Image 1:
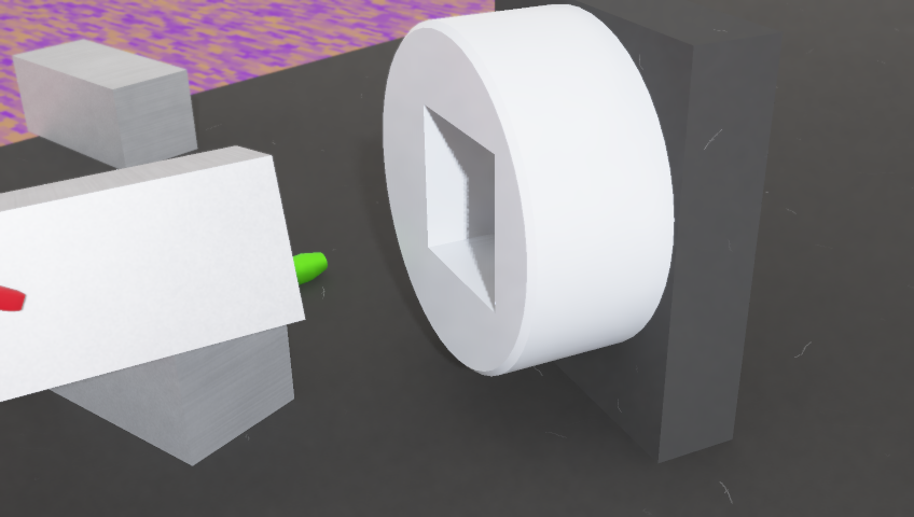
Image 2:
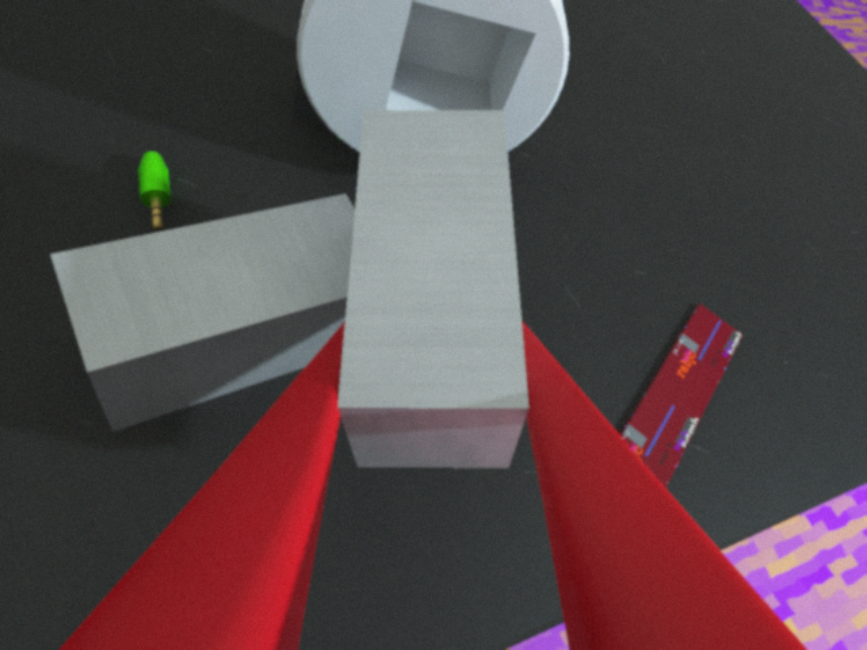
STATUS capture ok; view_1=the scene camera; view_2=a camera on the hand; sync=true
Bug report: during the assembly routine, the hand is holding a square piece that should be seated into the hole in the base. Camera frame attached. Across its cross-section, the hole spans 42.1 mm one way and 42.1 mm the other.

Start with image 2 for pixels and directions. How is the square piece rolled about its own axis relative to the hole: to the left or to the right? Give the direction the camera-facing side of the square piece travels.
Left
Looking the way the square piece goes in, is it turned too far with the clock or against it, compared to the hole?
Against it
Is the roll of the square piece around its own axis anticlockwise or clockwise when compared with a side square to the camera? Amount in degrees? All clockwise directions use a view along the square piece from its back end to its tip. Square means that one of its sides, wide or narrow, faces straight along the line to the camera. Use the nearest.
0°
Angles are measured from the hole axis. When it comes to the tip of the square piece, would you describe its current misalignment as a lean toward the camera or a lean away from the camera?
Toward
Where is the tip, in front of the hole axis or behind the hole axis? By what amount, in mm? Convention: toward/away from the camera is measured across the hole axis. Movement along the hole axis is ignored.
2.5 mm in front
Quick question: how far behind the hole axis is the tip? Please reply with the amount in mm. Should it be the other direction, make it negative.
-2.5
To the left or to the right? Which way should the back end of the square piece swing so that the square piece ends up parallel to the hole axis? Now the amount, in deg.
0°
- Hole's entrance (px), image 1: [458, 205]
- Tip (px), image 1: [268, 228]
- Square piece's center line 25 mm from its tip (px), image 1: [167, 251]
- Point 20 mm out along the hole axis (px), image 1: [385, 220]
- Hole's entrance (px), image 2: [456, 73]
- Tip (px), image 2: [433, 162]
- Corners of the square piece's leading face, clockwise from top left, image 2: [364, 110], [504, 110], [492, 205], [375, 205]
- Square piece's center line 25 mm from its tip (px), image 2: [433, 225]
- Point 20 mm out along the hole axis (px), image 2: [457, 110]
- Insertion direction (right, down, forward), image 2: [0.00, -0.84, 0.54]
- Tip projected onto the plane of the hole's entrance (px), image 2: [433, 67]
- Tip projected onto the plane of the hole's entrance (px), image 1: [444, 193]
